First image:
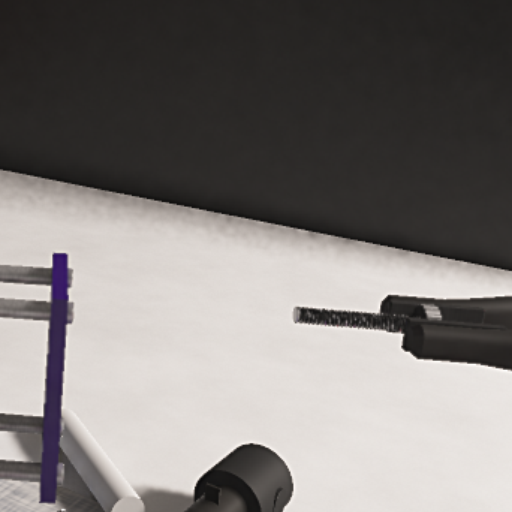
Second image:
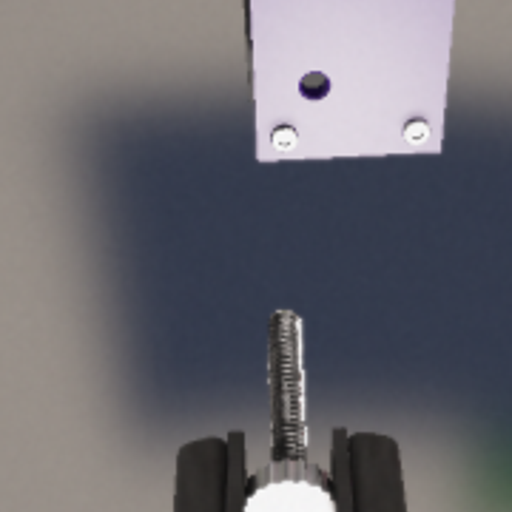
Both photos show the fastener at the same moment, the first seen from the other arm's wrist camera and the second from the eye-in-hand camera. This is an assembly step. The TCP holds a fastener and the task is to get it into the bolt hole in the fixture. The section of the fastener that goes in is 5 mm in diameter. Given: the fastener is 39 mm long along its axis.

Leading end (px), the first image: (294,314)
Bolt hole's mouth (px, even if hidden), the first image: (64,322)
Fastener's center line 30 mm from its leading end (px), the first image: (402,323)
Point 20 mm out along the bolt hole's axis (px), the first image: (136,327)
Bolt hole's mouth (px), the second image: (314,86)
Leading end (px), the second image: (284,321)
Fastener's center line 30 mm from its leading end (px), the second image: (288,463)
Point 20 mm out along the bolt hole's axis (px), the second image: (324,142)
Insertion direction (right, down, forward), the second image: [-0.09, -0.71, 0.70]
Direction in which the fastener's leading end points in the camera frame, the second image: [-0.04, -0.69, 0.72]
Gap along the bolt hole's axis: 64.8 mm
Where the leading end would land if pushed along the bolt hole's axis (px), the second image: (262,103)
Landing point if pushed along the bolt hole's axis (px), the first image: (65,298)
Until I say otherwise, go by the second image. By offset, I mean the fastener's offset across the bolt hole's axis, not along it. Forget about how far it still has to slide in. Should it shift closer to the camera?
Yes
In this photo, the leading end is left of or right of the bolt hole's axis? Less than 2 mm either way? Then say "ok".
Left
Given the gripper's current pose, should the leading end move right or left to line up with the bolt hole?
Right
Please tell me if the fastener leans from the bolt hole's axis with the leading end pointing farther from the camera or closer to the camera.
Farther
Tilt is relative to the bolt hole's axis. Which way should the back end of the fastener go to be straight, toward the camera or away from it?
Away from the camera, by 2°.
